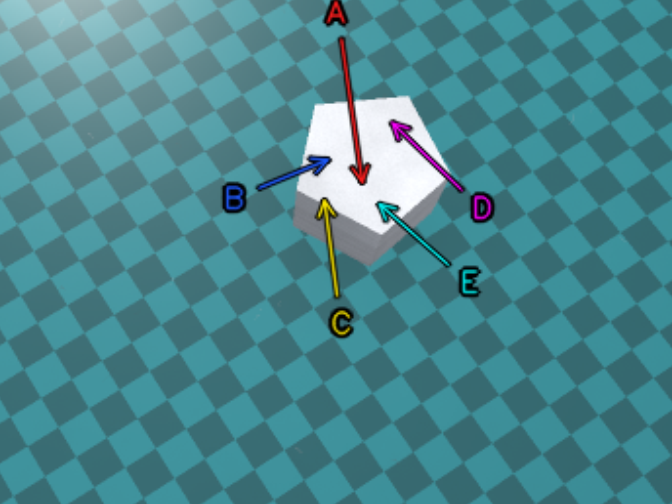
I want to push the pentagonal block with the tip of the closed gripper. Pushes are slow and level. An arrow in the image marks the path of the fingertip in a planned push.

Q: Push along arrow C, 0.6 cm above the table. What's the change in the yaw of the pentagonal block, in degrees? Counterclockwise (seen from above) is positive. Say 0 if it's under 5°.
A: -22
